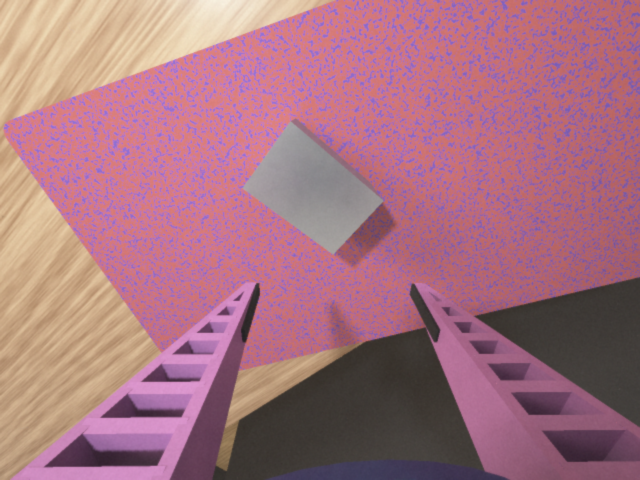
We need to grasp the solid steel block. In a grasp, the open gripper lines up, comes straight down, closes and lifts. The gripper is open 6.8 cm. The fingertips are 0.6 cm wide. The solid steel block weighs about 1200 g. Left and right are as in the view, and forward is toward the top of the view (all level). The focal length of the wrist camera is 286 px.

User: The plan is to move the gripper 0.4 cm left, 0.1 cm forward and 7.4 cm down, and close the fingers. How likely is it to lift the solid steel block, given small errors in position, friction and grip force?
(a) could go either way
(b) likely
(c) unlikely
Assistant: c

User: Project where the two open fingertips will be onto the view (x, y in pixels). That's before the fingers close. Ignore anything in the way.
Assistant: (273, 225) and (372, 225)

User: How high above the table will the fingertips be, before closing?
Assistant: 2.9 cm

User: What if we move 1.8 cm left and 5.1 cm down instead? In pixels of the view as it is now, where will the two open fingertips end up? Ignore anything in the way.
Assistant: (244, 240) and (355, 241)

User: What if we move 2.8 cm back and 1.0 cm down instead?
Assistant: (268, 322) and (397, 322)

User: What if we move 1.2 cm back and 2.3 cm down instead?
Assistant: (269, 282) and (394, 283)

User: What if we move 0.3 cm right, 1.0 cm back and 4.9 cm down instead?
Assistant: (280, 256) and (389, 256)

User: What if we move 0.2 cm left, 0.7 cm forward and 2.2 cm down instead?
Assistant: (263, 252) and (395, 253)

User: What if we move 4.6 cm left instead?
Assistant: (156, 289) and (308, 289)

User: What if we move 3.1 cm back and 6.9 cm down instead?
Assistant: (280, 268) and (375, 269)

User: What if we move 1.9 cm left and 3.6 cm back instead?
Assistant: (227, 348) and (363, 348)
